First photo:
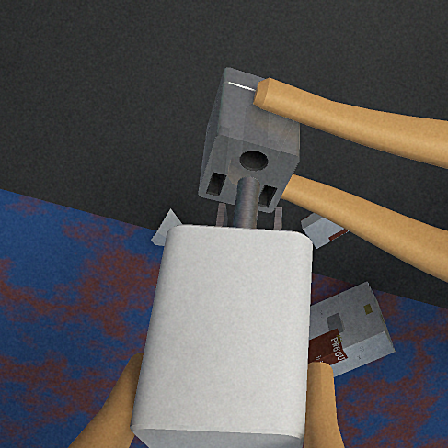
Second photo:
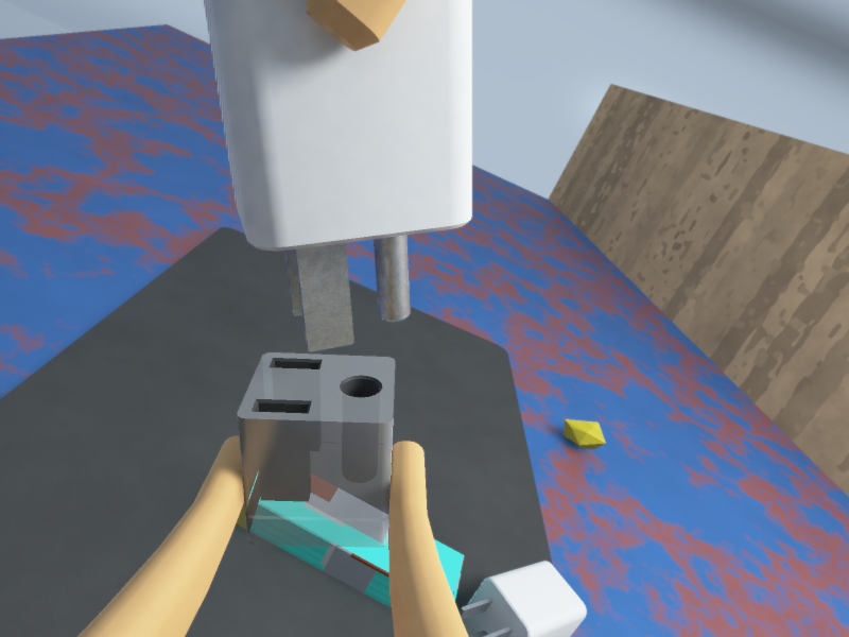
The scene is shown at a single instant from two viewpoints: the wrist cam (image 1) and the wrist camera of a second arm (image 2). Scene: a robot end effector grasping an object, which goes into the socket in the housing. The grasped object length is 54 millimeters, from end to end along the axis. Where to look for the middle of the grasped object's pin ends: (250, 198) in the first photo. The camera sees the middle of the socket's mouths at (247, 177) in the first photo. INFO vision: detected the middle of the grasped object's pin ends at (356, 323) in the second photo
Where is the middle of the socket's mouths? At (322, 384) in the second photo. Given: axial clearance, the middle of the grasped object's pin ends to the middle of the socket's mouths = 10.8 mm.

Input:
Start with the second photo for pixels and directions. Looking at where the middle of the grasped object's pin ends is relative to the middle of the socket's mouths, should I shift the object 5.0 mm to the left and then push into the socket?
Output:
No. Tilt the object's rear end 5 degrees to the right, pivoting on its leading end. Turn it 18 degrees clockwise, as seen from its rear end. Then make that move, and slide it straight in.
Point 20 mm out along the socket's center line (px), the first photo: (242, 244)
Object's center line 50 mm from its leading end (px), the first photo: (225, 424)
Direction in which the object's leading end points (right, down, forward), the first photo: [0.03, -0.88, 0.47]
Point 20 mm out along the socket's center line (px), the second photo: (321, 262)
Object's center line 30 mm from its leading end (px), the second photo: (338, 109)
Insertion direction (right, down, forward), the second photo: [-0.06, 0.90, 0.43]
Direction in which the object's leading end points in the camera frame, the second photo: [0.03, 0.91, 0.42]
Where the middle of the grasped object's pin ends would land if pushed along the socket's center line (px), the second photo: (355, 385)
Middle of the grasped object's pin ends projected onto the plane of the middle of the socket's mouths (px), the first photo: (252, 163)

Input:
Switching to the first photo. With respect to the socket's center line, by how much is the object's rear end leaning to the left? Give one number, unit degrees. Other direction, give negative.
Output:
2
